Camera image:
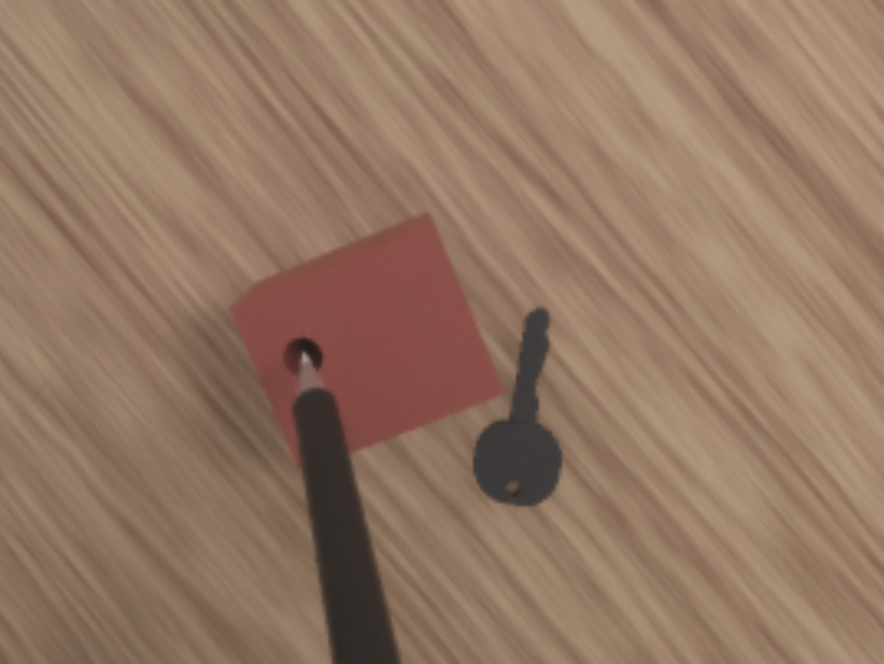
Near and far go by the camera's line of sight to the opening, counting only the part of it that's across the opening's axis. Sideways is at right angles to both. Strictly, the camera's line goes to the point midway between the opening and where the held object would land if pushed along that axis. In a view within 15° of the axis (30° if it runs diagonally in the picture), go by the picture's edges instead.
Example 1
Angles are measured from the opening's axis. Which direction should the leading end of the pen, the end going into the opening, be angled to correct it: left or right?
right

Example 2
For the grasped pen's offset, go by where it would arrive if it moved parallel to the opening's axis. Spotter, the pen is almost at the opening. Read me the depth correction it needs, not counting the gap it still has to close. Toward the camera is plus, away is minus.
-3.5 mm

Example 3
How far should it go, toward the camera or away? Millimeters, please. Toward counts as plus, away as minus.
-3.5 mm

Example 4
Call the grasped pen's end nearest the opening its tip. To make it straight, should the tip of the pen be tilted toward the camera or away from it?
The tip should be tilted 10° away from the camera.
